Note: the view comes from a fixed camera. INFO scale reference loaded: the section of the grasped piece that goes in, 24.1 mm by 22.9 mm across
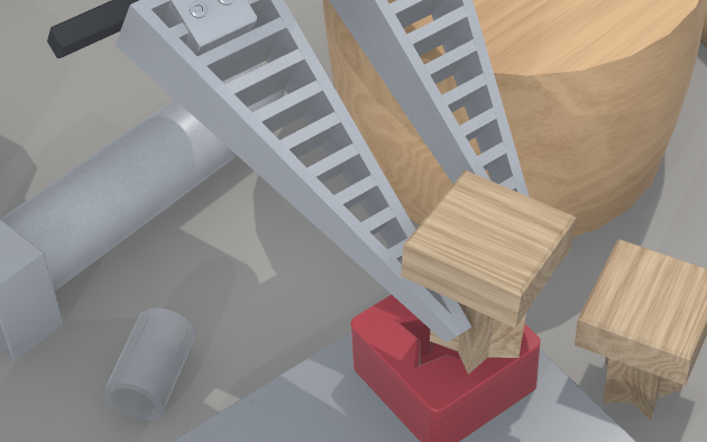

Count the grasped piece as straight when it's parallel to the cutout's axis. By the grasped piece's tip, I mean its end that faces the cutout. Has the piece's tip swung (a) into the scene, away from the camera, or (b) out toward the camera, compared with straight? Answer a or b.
b

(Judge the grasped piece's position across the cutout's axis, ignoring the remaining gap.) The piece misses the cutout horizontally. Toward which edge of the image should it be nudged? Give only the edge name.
left

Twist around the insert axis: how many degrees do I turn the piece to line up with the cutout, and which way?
22.8°, clockwise

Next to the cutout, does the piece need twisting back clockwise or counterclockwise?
clockwise

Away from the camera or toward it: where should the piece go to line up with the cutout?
Away from it

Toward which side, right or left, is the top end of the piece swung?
right

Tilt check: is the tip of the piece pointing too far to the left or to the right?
left
